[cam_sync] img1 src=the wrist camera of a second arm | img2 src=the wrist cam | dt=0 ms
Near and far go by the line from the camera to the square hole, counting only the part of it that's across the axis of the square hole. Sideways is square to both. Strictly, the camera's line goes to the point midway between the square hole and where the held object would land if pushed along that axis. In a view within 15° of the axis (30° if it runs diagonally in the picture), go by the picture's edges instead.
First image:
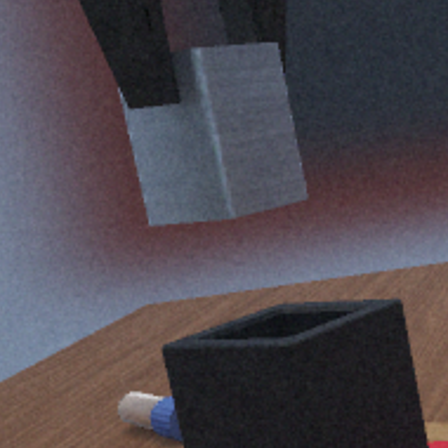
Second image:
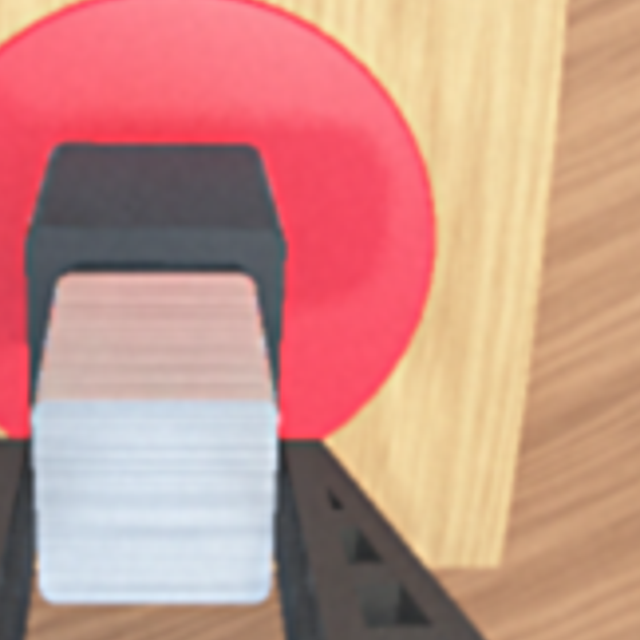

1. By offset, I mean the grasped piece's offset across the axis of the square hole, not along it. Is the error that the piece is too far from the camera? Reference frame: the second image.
No
